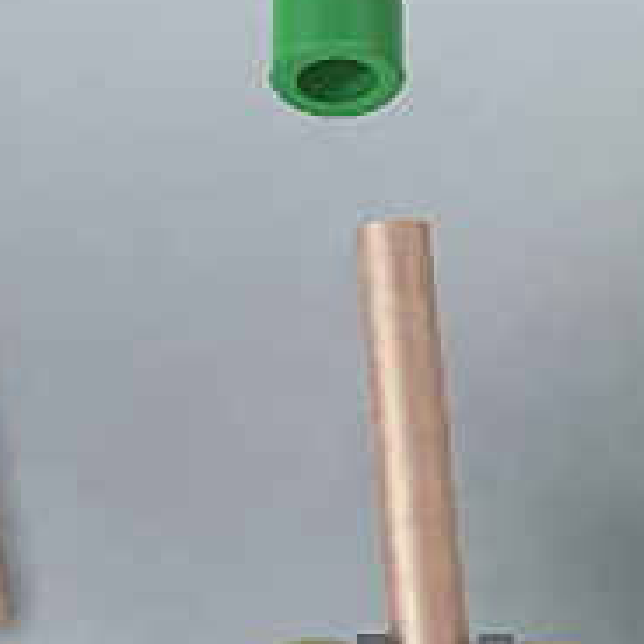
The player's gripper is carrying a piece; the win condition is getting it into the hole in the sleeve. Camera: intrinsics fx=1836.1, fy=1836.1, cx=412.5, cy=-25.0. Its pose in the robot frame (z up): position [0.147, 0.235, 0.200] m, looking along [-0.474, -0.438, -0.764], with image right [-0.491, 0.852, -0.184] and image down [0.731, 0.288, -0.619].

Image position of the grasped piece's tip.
x=392, y=229
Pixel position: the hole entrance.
x=337, y=83
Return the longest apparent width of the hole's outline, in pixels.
81 px
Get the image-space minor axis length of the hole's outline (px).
46 px
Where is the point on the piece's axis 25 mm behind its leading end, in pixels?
x=427, y=617
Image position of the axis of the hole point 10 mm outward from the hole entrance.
x=338, y=203
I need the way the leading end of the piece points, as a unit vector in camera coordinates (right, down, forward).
[-0.09, -0.92, 0.38]
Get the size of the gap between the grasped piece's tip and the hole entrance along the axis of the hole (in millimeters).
12.4 mm
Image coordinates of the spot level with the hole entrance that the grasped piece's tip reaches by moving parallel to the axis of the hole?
x=388, y=79
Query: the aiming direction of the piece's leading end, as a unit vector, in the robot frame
[-0.81, -0.51, 0.30]
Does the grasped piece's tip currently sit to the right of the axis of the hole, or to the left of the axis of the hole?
right
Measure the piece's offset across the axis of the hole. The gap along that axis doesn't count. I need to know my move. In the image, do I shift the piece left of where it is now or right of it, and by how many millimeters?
Left of it, 3.7 mm
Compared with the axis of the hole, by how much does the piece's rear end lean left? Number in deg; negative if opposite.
-4
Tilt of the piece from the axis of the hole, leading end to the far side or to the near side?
near side
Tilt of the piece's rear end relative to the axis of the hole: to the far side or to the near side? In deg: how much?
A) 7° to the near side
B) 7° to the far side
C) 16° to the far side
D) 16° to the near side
C
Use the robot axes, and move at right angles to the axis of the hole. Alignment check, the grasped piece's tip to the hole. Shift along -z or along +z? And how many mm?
+z, 0.3 mm
